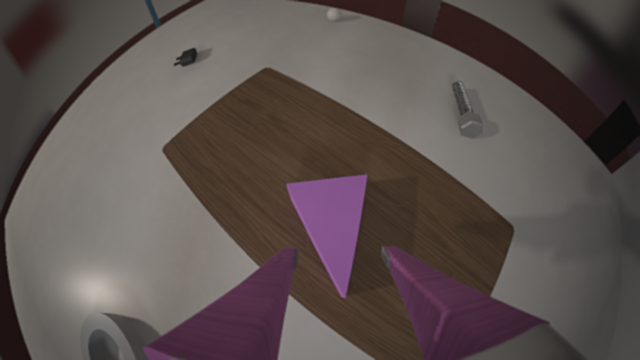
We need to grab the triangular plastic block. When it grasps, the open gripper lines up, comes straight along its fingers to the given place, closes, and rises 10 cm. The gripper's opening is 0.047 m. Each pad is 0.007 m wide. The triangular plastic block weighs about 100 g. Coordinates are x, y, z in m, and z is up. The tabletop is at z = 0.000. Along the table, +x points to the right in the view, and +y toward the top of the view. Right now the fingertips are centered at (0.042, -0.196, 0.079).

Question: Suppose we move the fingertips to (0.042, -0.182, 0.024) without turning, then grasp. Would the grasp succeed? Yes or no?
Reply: Yes

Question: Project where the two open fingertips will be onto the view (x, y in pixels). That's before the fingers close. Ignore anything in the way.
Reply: (305, 246) and (363, 245)

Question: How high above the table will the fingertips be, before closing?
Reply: 0.024 m

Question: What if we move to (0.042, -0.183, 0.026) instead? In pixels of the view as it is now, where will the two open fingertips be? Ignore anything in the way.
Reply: (305, 246) and (364, 245)

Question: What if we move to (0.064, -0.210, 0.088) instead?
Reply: (339, 276) and (425, 270)
